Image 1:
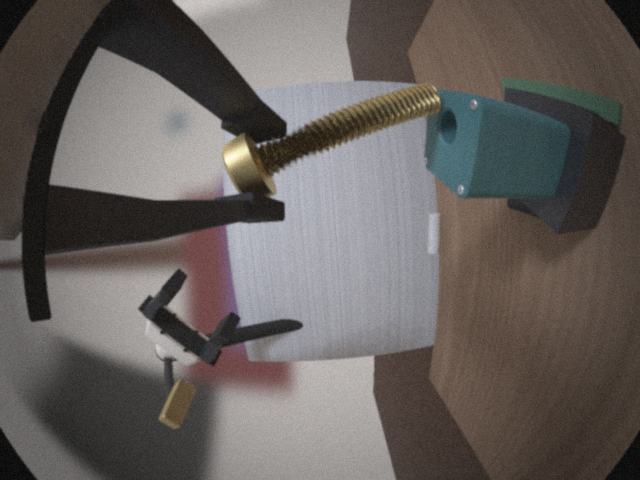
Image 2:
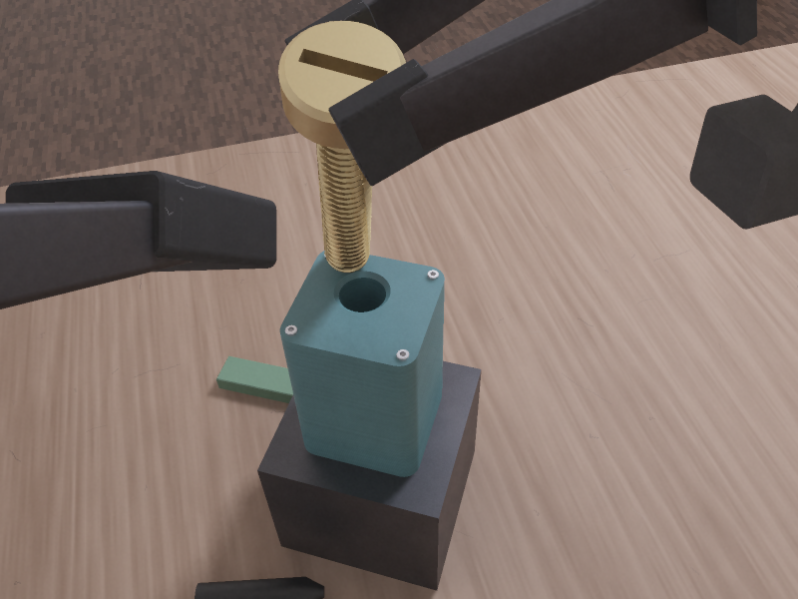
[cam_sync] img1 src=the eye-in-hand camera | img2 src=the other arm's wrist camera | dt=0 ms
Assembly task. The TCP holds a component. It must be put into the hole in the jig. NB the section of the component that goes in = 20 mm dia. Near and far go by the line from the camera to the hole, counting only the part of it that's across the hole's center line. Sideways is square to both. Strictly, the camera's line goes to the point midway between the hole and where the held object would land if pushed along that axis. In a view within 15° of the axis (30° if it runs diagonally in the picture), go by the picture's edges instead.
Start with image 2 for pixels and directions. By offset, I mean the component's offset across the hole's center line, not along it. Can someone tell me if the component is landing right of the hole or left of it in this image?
It's landing left of it.
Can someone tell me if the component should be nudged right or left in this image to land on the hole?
It should be nudged right.
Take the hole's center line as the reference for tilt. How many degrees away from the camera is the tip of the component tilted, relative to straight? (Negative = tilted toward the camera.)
20°
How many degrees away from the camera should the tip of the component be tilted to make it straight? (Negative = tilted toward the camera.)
-20°
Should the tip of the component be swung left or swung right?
It should be swung right.
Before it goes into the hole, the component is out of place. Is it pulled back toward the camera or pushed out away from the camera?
Pushed out
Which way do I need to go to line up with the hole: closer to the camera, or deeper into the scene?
Closer to the camera.
